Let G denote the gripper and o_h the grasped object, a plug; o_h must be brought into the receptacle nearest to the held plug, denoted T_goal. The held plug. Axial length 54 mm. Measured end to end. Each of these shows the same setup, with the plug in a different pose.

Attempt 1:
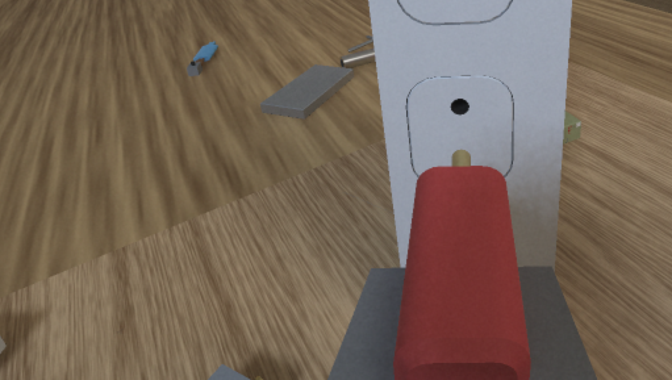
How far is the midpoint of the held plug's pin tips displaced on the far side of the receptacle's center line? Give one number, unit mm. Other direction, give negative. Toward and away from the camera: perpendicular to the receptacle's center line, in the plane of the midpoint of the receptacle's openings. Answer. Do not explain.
-2.7

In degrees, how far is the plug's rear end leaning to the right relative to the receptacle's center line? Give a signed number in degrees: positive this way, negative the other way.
0
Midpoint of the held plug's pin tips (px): [461, 188]
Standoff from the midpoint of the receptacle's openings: 27.7 mm

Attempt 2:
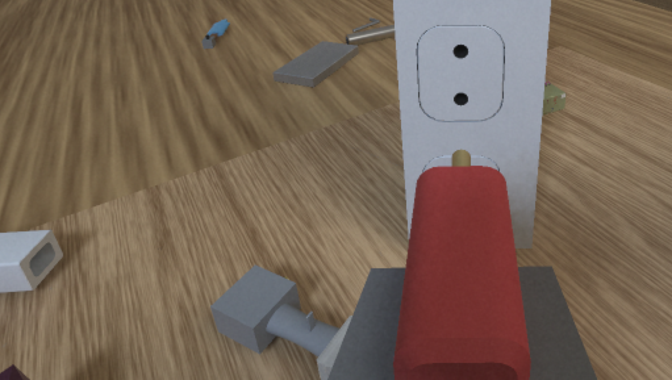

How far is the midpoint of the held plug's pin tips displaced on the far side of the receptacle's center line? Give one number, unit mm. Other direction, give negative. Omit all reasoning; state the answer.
0.0

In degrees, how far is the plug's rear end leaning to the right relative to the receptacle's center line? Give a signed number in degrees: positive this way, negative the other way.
0
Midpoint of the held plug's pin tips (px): [461, 188]
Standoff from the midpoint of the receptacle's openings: 61.9 mm

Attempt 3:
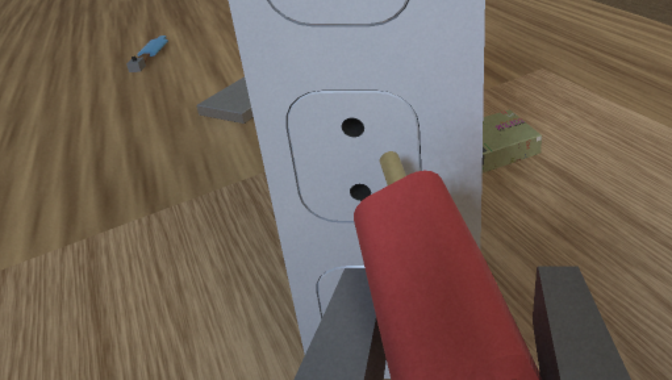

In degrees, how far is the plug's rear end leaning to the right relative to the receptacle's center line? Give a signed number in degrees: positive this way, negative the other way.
22
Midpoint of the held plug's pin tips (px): [404, 183]
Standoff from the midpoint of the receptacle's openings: 5.7 mm

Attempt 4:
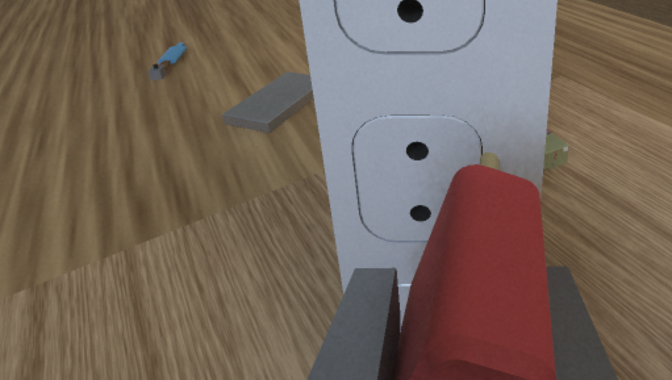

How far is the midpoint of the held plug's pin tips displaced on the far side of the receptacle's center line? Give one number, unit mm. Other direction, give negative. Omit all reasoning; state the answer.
-0.9

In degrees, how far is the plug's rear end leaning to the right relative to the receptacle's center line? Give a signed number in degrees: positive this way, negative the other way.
-5
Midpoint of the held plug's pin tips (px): [476, 189]
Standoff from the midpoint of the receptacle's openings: 2.8 mm

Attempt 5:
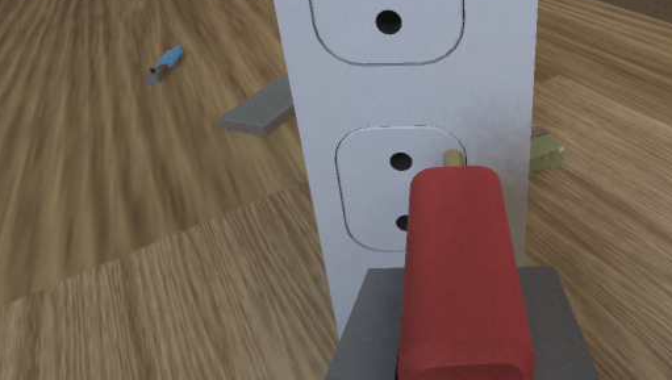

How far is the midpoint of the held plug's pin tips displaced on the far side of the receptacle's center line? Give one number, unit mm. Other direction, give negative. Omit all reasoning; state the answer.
-3.8

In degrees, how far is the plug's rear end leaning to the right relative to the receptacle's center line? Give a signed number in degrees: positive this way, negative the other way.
3
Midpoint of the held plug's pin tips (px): [452, 187]
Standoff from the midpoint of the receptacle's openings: 1.1 mm

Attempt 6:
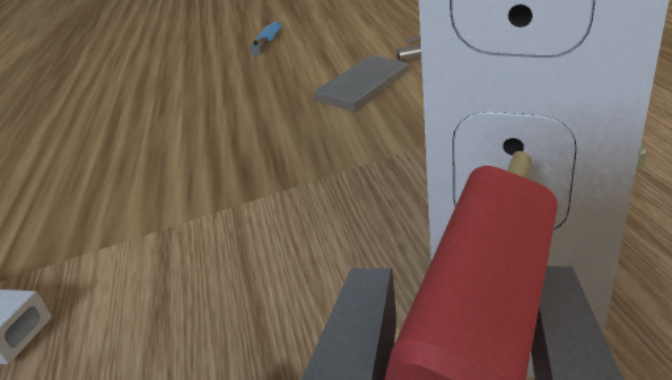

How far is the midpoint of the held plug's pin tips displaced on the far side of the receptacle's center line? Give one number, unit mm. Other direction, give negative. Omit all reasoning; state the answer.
-5.0

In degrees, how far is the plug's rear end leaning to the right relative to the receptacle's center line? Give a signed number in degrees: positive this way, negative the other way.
-9
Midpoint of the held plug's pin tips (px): [511, 186]
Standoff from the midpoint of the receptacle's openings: 9.8 mm

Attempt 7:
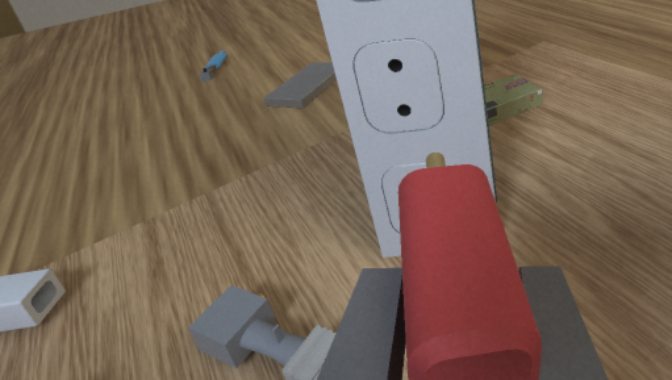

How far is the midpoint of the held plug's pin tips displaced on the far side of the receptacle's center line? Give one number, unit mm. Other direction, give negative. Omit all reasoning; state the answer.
-9.7

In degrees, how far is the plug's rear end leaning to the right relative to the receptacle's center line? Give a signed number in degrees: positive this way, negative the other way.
8
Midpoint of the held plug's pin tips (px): [435, 192]
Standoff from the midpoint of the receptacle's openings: 67.5 mm

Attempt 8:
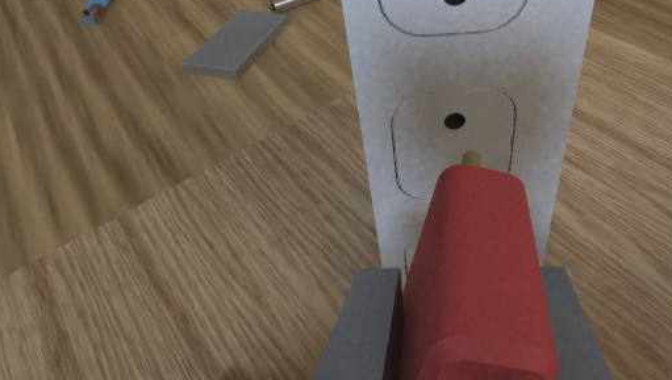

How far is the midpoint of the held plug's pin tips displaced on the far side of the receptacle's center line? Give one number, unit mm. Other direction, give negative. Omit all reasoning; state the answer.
1.9

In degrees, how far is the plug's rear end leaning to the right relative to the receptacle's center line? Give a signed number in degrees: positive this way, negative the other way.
-7
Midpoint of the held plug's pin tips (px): [460, 188]
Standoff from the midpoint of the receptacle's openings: 11.4 mm
